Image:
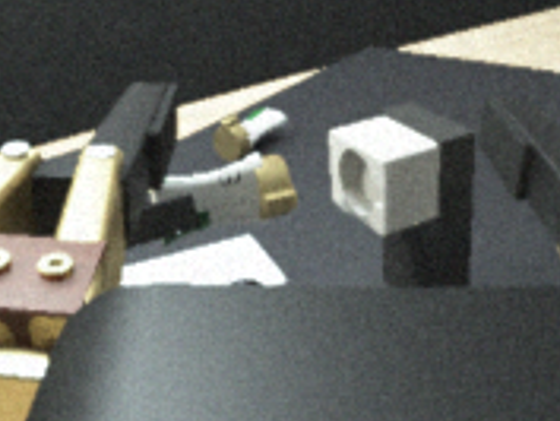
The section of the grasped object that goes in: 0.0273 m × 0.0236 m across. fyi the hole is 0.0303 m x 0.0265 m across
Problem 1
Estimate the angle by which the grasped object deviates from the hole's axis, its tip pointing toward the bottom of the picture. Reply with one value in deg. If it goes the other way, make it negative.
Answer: 3
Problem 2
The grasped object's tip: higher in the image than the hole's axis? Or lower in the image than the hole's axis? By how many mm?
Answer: higher, 7.2 mm
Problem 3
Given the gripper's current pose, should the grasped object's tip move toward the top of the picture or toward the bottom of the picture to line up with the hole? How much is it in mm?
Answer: down, 7.2 mm
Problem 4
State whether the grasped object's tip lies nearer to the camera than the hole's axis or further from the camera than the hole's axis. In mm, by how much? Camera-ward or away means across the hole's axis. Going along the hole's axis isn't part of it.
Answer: Can't tell exactly from this view: somewhere between 3.0 mm further and 15.0 mm further. A closer look or another angle would help.
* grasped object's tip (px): (283, 184)
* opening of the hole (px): (356, 182)
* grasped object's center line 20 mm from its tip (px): (233, 195)
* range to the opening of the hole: 28.5 cm
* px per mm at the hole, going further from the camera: 1.2
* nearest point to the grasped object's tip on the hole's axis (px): (300, 198)
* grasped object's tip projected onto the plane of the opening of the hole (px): (337, 168)
